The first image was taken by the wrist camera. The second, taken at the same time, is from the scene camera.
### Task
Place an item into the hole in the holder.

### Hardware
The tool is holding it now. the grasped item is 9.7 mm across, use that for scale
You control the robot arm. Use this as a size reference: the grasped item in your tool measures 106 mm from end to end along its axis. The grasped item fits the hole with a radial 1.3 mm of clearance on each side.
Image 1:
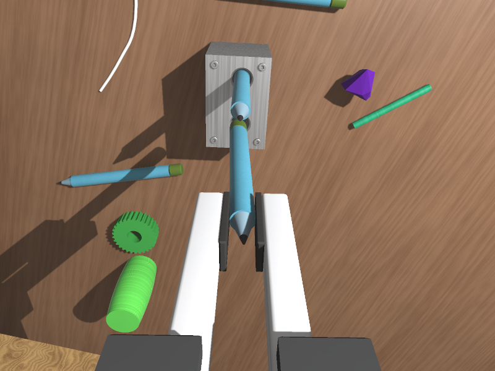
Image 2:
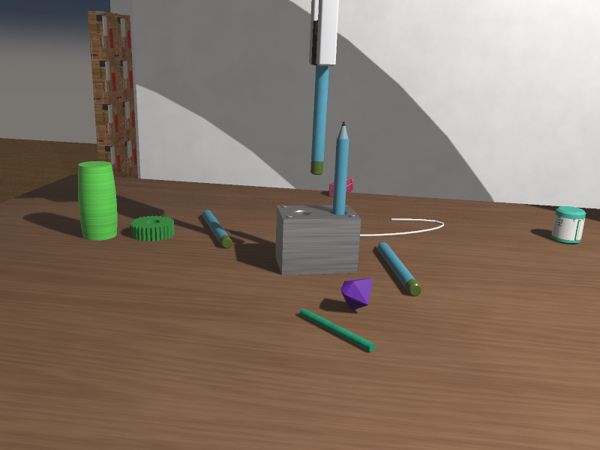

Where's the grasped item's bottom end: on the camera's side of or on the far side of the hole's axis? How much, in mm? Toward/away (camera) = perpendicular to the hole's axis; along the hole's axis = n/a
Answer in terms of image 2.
far side, 3.0 mm

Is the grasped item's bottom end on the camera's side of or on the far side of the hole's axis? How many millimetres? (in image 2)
far side, 3.0 mm

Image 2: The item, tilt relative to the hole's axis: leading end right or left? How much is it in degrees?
left, 0.5°

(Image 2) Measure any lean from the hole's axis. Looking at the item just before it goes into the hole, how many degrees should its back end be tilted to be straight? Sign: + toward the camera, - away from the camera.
-2.1°

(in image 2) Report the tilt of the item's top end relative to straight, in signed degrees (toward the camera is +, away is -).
+2.1°
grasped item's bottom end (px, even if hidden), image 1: (238, 126)
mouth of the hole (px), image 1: (240, 124)
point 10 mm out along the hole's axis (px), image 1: (239, 129)
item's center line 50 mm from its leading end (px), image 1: (240, 166)
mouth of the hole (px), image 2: (302, 212)
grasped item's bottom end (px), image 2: (316, 173)
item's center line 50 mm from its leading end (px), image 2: (320, 108)
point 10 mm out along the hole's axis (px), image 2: (302, 200)
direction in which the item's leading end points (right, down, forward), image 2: [-0.04, 0.94, 0.33]
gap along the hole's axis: 31.3 mm
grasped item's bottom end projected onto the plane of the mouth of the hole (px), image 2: (314, 212)
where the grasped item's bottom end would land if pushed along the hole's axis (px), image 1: (239, 108)

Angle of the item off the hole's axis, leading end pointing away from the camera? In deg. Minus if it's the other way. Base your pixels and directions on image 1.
0.1
